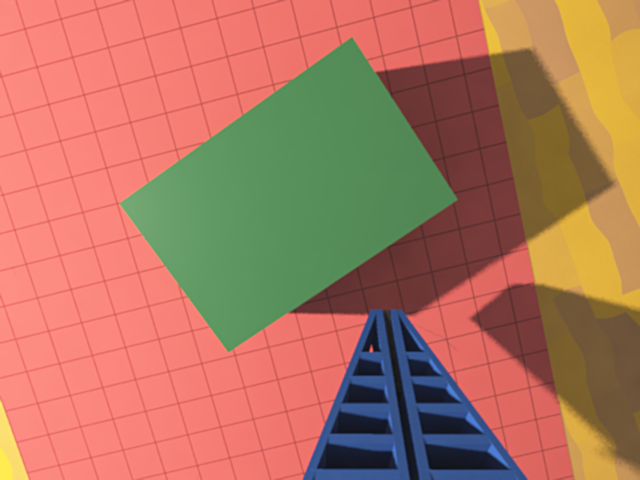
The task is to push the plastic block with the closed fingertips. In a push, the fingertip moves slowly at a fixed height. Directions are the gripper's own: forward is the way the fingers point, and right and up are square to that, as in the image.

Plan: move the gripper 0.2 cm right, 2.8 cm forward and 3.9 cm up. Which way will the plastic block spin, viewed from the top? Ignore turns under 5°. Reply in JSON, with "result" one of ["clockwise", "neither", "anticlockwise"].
{"result": "anticlockwise"}

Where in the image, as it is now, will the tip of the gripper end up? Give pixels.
[394, 169]

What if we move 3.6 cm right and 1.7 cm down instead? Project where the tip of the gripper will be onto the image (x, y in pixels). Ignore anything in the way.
[484, 355]

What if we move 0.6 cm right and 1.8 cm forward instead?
[396, 282]

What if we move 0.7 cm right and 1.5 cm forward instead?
[398, 288]

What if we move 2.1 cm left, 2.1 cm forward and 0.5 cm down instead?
[318, 286]

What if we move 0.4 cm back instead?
[385, 336]

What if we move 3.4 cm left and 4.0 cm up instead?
[265, 228]
